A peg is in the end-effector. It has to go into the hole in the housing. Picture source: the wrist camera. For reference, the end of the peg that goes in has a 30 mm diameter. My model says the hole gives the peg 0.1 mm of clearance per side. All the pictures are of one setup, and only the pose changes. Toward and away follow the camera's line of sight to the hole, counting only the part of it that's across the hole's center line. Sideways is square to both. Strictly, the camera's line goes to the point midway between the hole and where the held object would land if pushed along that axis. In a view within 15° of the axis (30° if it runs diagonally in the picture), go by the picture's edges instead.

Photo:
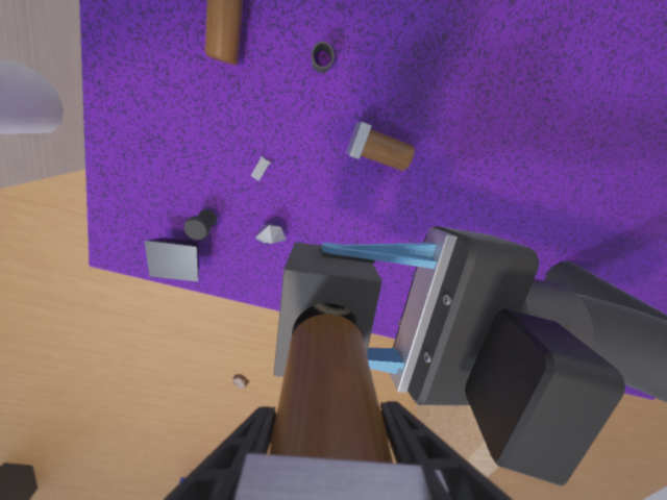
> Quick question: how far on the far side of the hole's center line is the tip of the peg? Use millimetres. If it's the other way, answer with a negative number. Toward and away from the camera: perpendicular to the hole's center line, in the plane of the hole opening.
0.0
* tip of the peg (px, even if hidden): (326, 344)

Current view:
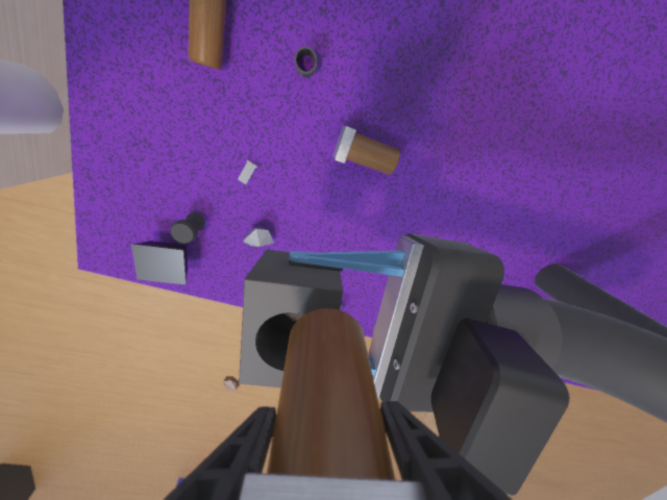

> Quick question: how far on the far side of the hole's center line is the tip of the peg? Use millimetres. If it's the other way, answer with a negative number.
-9.3
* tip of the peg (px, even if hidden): (326, 336)

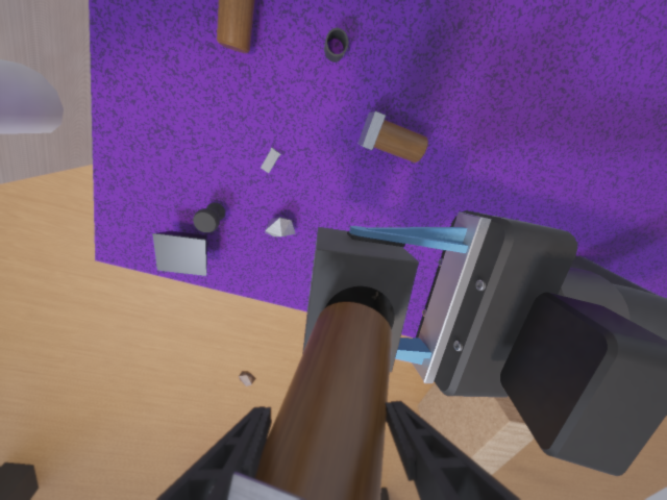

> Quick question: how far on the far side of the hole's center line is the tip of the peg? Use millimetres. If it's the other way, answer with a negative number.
0.2
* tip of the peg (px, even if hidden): (354, 328)

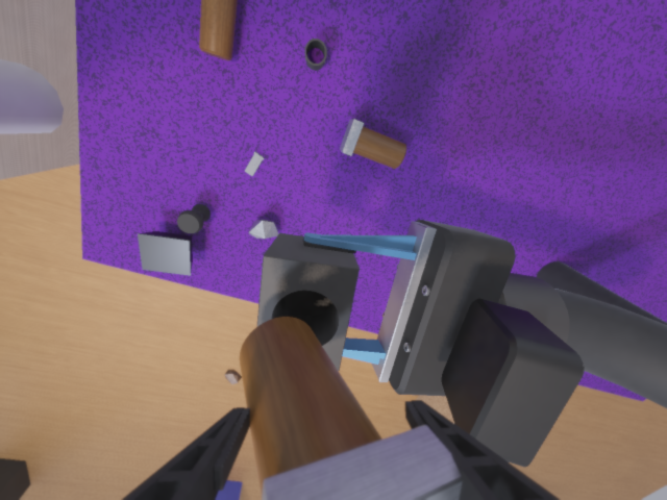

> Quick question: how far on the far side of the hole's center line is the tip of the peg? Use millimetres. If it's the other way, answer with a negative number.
5.8
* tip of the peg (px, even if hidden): (278, 348)

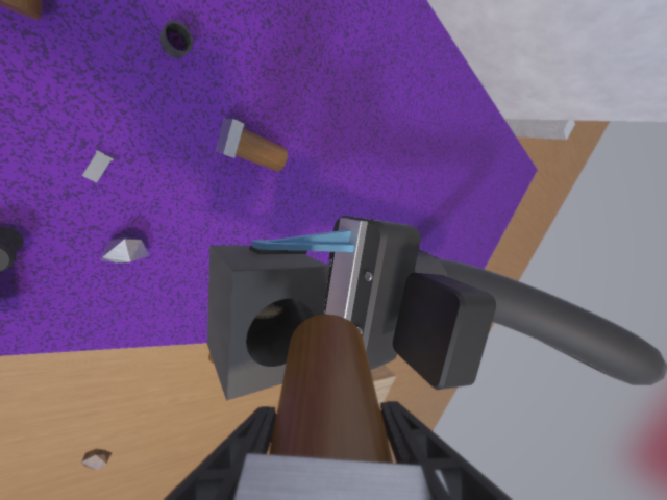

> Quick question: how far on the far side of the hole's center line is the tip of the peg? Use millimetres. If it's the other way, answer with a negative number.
11.7
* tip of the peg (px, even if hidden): (326, 344)

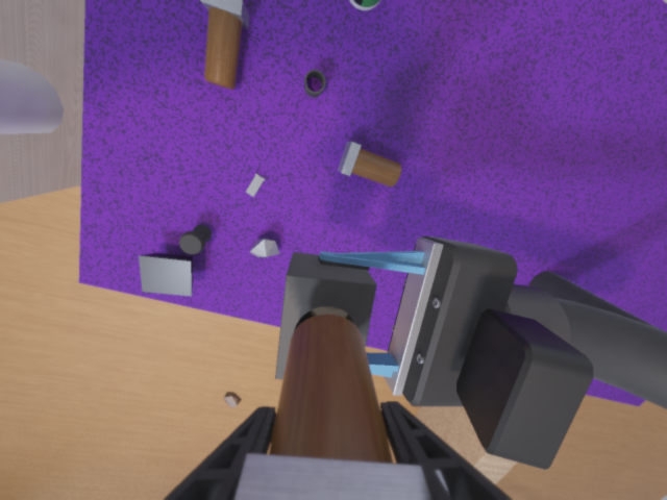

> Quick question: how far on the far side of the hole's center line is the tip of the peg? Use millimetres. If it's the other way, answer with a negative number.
-4.4
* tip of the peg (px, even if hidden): (326, 344)

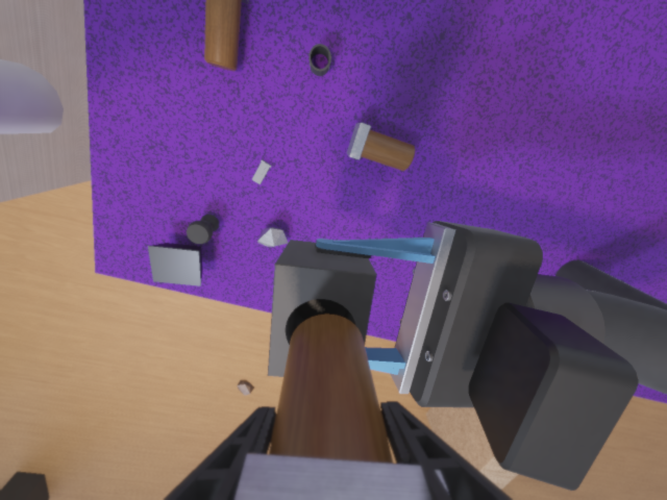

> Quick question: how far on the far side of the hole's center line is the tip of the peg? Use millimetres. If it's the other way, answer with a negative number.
3.3
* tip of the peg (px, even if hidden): (326, 344)

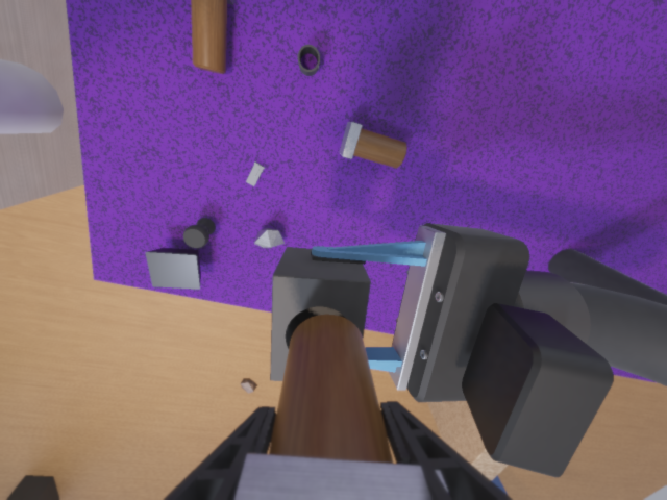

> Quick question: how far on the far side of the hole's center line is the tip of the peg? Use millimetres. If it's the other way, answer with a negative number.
-2.1
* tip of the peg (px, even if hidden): (326, 344)
